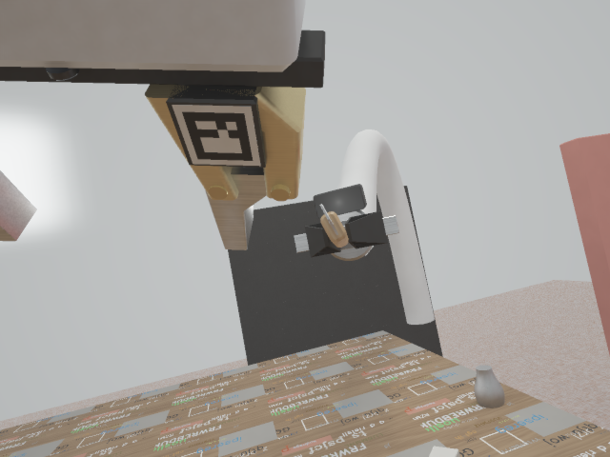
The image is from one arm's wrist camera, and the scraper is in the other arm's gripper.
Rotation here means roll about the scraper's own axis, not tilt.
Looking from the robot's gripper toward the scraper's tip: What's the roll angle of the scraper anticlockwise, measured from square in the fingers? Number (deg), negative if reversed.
-18
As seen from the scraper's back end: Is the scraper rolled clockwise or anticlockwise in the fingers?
clockwise
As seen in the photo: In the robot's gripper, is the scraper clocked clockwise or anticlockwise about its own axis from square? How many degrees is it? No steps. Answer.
18° anticlockwise
